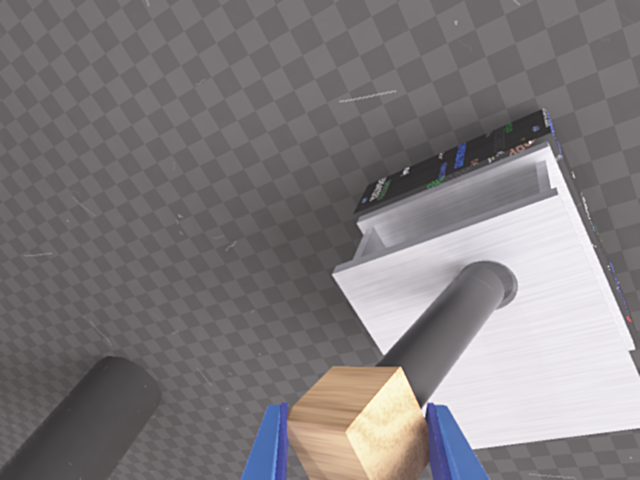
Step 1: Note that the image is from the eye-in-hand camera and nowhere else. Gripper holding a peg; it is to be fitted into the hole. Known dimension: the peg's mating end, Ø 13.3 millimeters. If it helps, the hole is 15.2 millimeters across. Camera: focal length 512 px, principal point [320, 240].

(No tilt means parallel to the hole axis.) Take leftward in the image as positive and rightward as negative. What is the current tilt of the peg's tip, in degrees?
-20.6°
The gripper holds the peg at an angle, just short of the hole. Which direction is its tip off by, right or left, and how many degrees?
Right, 20.6 degrees
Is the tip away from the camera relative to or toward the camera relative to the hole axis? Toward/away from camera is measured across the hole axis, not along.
Toward
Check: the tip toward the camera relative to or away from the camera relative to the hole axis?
Toward
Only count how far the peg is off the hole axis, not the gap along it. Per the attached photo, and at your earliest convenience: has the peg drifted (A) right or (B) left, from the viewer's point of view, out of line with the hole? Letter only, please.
B
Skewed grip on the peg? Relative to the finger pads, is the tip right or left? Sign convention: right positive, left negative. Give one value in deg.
37.5
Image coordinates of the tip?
[480, 286]
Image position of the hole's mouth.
[484, 285]
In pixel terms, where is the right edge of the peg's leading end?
[504, 293]
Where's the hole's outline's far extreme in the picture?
[483, 307]
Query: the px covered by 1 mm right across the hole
3.8
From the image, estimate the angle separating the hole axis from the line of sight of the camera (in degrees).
35.3 deg
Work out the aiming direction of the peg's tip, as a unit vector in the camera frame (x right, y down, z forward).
[0.61, -0.42, 0.67]
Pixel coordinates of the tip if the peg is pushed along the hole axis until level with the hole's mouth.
[480, 281]
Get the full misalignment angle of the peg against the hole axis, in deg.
20.7 deg
